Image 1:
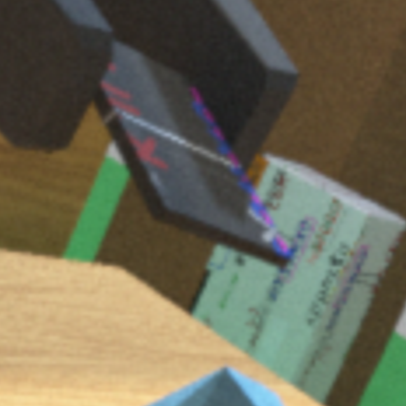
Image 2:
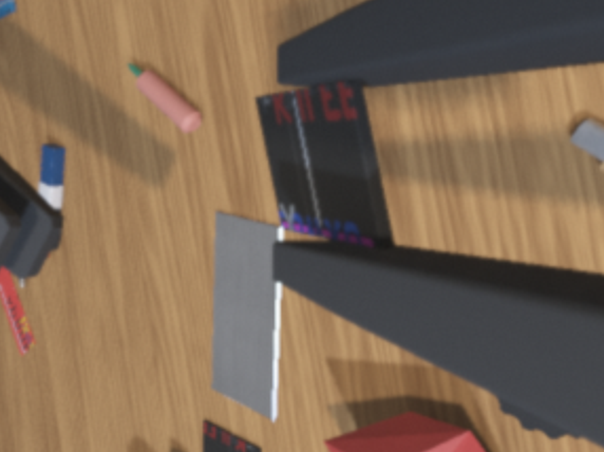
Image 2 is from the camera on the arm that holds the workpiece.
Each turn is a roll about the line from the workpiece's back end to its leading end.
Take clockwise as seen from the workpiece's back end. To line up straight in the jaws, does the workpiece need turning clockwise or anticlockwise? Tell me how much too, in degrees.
13° clockwise
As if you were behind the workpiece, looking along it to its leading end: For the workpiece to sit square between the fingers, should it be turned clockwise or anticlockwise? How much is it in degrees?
13° clockwise
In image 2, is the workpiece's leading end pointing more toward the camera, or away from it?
Away
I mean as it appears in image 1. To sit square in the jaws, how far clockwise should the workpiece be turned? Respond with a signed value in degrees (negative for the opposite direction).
-13
